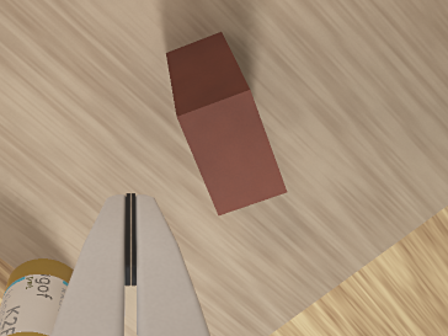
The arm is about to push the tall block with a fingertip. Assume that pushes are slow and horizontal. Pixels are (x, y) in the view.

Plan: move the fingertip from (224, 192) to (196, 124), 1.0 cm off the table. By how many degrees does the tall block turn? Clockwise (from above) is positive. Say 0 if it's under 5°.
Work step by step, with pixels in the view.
In the view, it goes mostly up.
The center of mass is at (220, 115). Projected to the push's height, it's at (212, 90).
The push's line passes left of the center of mass.
Pushing up, left of the center of mass, turns it clockwise.
Answer: 13
